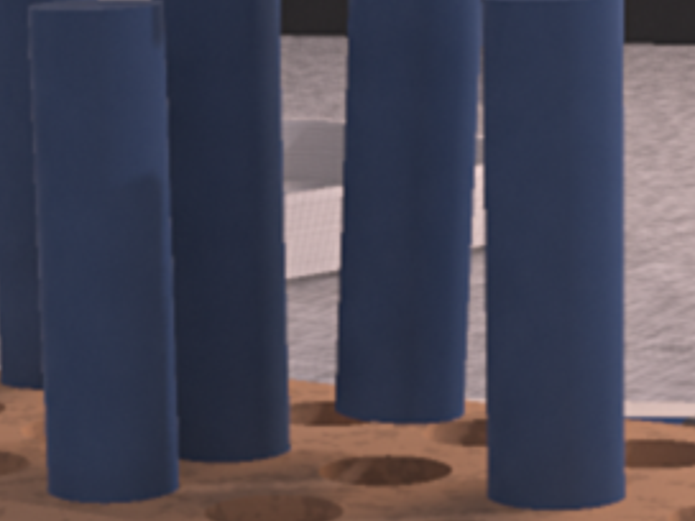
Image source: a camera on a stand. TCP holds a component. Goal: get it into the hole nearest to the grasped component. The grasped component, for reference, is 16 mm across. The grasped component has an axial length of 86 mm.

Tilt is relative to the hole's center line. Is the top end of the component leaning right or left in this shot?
Right.
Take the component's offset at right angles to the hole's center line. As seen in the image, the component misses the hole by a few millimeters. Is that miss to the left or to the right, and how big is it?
To the right, 1.8 mm
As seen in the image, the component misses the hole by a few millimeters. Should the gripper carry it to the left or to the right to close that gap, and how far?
To the left, 1.8 mm
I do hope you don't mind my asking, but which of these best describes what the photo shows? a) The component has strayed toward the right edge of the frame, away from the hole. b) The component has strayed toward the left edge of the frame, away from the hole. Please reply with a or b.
a
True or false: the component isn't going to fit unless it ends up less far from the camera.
True
